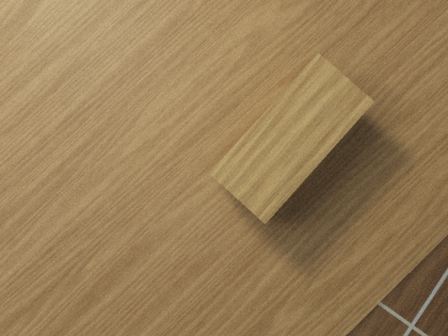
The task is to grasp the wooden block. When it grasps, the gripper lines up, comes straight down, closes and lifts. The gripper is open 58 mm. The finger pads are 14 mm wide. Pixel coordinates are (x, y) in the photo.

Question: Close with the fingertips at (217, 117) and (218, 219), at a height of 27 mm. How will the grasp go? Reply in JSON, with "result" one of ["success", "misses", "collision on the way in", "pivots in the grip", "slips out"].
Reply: {"result": "slips out"}
